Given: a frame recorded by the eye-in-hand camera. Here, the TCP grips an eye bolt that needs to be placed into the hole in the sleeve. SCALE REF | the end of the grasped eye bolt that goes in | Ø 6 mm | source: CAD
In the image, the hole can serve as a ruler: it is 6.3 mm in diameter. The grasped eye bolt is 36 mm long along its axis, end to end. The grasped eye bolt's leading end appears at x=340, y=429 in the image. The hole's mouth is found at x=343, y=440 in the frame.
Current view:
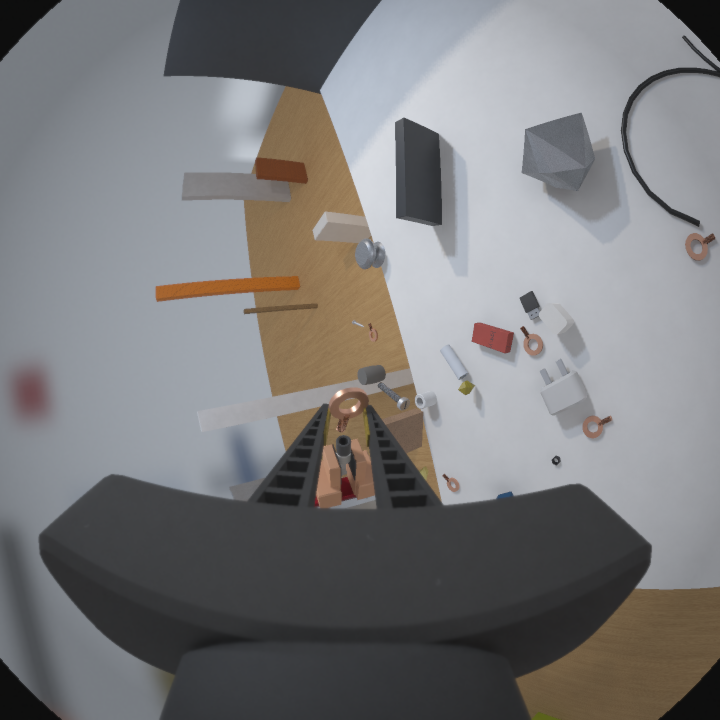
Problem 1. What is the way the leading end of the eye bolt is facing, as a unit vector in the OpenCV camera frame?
[-0.25, 0.79, 0.56]

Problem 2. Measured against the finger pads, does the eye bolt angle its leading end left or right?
left

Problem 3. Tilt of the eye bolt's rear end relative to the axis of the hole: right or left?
right

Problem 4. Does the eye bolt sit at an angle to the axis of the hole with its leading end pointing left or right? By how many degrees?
11.7° left

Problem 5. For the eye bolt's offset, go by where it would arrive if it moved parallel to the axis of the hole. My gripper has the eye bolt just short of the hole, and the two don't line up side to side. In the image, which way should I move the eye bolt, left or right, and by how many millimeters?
Right, 2 mm

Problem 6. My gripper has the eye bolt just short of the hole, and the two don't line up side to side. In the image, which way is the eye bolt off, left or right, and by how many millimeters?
Left, 2 mm

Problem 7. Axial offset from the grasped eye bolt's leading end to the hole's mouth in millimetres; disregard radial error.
13 mm

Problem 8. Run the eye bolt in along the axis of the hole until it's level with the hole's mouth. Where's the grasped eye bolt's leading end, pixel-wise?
x=340, y=440
